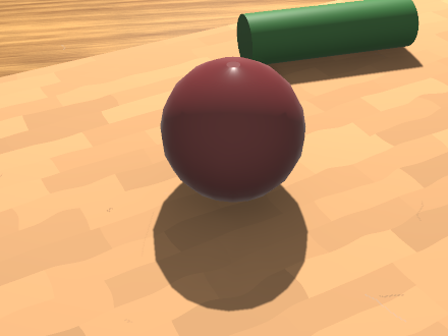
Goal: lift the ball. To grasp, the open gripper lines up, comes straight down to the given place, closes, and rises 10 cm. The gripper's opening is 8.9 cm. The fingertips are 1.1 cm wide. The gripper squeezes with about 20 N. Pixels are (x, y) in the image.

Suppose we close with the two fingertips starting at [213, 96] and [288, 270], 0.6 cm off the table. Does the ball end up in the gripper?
Yes
